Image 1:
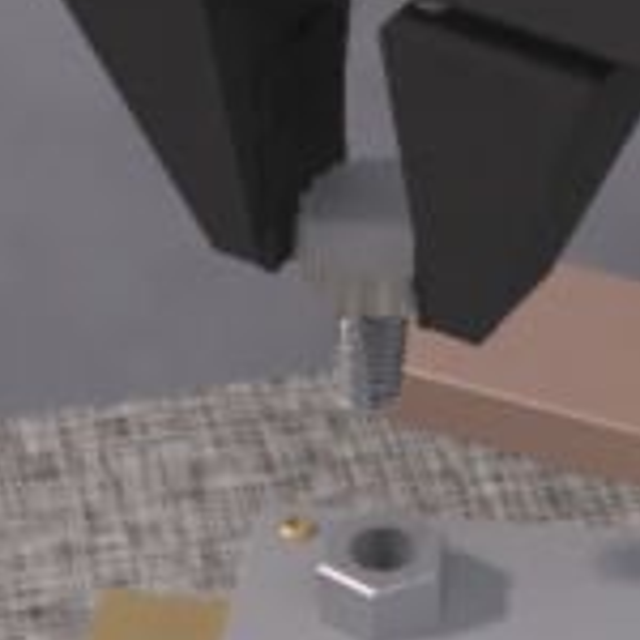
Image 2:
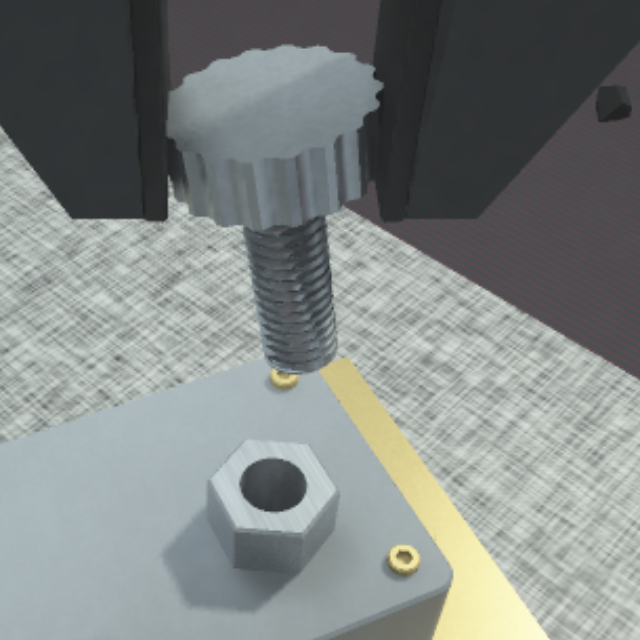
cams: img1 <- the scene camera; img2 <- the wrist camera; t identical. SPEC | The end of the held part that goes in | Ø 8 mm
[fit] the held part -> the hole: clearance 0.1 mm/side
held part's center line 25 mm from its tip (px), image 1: [382, 236]
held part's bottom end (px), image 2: [300, 350]

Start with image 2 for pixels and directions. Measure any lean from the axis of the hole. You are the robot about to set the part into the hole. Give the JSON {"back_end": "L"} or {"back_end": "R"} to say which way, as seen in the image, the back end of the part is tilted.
{"back_end": "L"}

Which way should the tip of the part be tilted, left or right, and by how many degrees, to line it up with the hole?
Left, 9 degrees
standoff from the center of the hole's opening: 22.9 mm
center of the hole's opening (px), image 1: [383, 548]
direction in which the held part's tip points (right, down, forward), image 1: [-0.14, 0.72, 0.68]
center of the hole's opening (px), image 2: [273, 484]
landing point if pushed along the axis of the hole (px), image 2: [288, 483]
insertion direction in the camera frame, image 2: [0.00, 0.60, 0.80]
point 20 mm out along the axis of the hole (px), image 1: [381, 414]
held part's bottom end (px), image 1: [366, 390]
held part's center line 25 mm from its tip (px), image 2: [272, 133]
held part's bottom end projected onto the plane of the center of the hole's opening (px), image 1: [368, 544]

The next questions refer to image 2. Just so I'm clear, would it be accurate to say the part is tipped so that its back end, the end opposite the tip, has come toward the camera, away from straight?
No

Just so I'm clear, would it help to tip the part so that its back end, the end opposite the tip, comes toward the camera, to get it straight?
Yes
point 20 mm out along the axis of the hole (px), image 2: [281, 371]

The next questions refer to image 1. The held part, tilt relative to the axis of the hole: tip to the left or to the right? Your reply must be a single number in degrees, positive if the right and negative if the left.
-5
